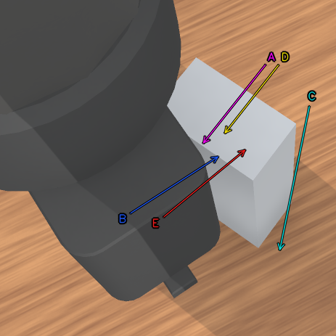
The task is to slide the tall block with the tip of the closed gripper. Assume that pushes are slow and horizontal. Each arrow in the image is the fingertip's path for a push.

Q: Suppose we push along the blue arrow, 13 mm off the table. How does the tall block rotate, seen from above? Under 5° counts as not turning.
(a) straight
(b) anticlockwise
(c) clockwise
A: c
